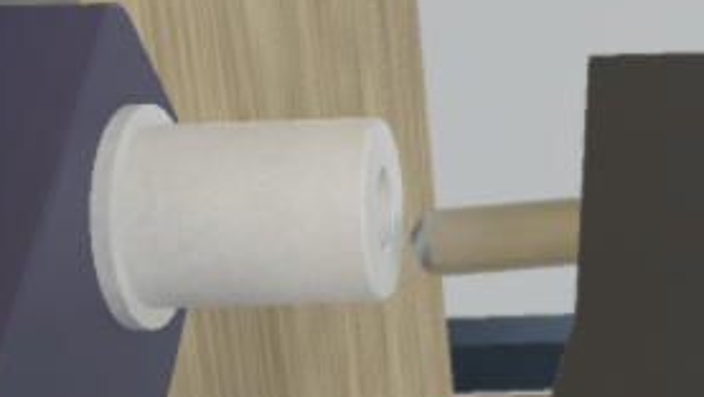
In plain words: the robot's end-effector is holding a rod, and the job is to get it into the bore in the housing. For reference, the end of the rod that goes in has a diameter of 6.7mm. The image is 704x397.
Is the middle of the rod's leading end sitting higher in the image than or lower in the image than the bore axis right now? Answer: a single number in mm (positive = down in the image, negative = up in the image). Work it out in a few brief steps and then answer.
Tip at (411, 245), bore at (385, 209)
Gap along the axis ≈ 2.7 mm
Pushed straight in, it lands at (383, 246)
Its miss has a component of 37.1 px down in the image
Scale that way ≈ 10.25 px/mm
Offset = 37.1 / 10.25 = 3.6 mm
=> 3.6
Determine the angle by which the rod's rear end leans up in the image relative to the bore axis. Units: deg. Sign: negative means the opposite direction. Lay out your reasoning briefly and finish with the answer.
Tip at (411, 245)
10 mm back along its center line: (511, 236)
If it were straight, that would be at (514, 242)
The difference has a component of 5.9 px up in the image
At about 10.32 px/mm, that's 5.9 / 10.32 = 0.6 mm
Its rear end leans asin(0.6 / 10) = 3° that way, so its tip points down in the image
=> 3
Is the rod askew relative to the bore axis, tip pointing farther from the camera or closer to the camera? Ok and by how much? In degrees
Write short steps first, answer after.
Tip at (411, 245)
10 mm back along its center line: (511, 236)
If it were straight, that would be at (514, 242)
The difference has a component of 1.9 px closer to the camera
At about 1.36 px/mm, that's 1.9 / 1.36 = 1.4 mm
Its rear end leans asin(1.4 / 10) = 8° that way, so its tip points farther from the camera
=> 8° farther
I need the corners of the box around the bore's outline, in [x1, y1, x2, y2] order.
[376, 168, 393, 249]
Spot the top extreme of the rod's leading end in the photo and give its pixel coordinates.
(410, 229)
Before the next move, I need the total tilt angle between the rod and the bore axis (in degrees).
9
